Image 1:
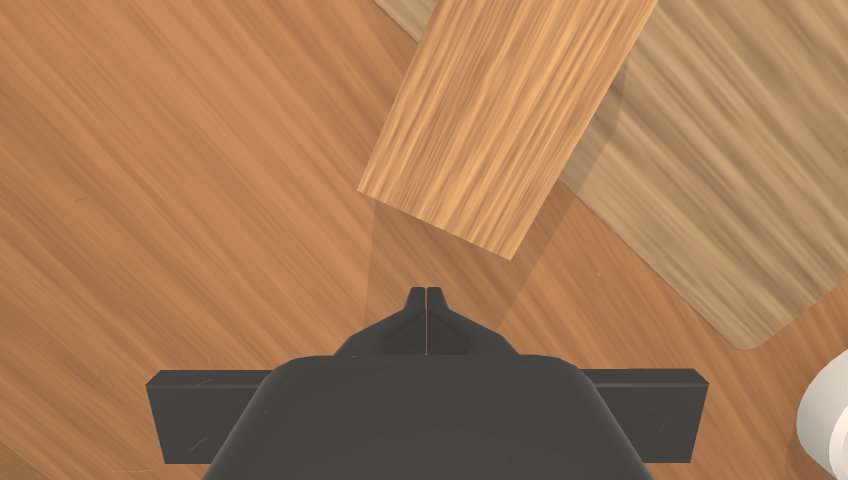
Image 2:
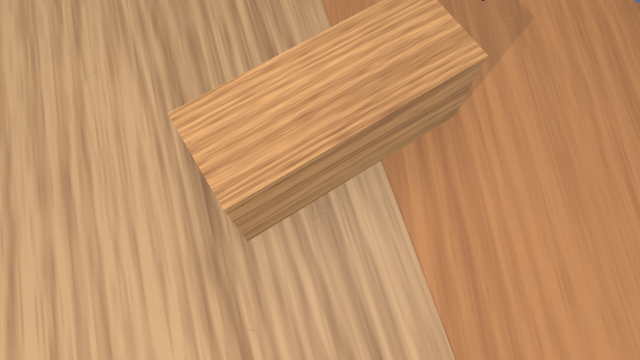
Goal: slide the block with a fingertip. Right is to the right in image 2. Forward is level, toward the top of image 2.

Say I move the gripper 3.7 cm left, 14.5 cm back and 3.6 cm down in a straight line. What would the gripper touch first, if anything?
The block
